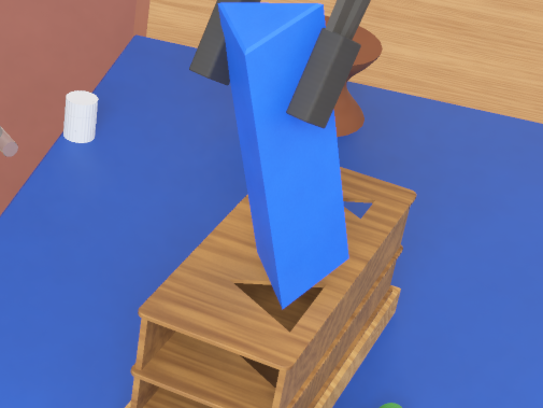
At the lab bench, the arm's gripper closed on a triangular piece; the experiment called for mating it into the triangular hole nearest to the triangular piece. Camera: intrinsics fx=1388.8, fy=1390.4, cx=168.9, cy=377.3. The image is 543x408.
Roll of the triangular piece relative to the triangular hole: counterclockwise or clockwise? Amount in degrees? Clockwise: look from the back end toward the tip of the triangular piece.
clockwise, 22°
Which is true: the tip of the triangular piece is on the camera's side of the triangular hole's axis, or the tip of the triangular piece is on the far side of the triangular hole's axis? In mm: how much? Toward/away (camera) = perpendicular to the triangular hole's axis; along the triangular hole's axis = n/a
far side, 10.9 mm
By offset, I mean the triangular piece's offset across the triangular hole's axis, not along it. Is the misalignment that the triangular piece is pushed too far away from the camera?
Yes
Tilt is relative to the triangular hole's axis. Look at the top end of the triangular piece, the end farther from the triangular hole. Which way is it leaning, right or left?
Left
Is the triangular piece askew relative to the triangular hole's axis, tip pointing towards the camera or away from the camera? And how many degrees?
away, 9°
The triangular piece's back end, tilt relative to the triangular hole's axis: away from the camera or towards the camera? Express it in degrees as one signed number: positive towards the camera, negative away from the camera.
9
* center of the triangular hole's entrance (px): (281, 298)
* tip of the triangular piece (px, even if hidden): (296, 274)
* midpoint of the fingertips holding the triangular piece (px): (256, 99)
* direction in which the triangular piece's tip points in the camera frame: [0.17, 0.71, 0.68]
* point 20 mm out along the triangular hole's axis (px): (289, 260)
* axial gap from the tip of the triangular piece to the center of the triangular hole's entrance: 6.4 mm
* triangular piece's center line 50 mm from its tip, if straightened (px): (316, 176)
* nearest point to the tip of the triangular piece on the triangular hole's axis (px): (284, 286)
